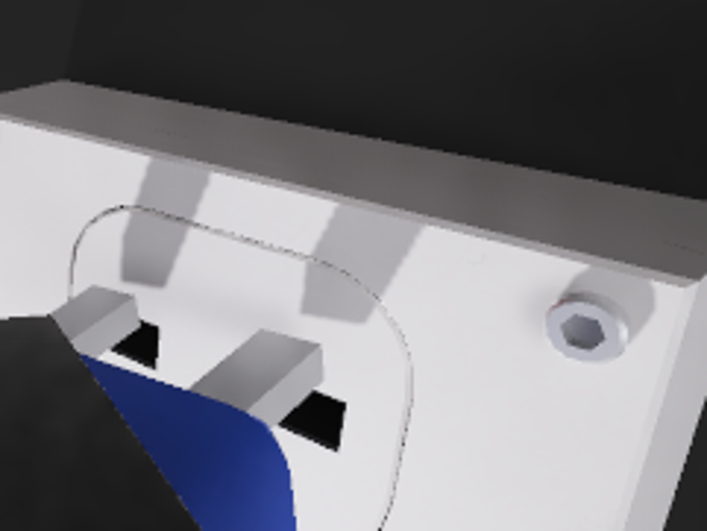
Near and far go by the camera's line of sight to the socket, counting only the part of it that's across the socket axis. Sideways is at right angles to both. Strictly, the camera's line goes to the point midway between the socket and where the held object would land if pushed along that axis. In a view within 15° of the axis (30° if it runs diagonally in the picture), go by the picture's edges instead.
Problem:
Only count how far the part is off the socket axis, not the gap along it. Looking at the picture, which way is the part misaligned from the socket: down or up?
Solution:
Up
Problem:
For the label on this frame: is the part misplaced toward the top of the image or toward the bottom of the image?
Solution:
Top
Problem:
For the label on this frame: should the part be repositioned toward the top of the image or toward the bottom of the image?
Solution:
Bottom
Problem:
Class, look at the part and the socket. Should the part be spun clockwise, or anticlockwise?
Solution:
clockwise
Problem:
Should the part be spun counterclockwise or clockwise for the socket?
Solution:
Clockwise
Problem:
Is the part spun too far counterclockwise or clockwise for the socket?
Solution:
Counterclockwise
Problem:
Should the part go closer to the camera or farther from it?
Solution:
Farther
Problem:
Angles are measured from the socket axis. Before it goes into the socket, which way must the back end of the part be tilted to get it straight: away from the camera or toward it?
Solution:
The back end must be tilted 8° toward the camera.
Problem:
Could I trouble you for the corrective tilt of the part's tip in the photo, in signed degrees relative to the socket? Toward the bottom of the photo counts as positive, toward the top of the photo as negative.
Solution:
+7°
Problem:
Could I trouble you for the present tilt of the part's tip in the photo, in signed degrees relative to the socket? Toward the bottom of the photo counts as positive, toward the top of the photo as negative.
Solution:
-7°
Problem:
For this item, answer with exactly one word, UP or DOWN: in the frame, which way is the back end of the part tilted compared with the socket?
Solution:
DOWN
